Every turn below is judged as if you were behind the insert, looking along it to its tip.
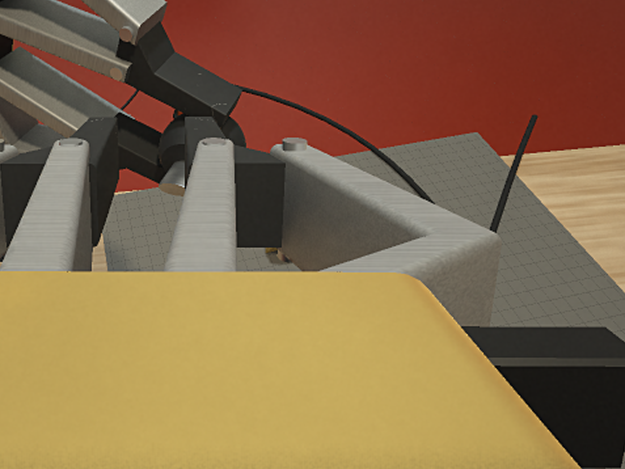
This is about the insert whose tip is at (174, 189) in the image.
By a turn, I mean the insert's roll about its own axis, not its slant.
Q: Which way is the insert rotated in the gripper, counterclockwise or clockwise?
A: clockwise

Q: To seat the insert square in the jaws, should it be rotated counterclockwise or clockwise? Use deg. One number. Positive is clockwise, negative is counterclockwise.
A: -24.3
